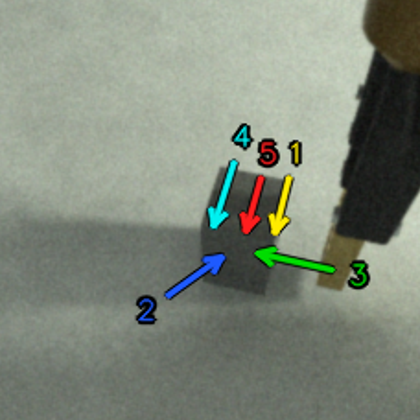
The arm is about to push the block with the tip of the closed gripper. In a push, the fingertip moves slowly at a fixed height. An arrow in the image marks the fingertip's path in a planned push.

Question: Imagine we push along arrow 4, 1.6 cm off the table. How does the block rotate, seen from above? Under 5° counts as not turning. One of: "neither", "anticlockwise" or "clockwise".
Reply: anticlockwise
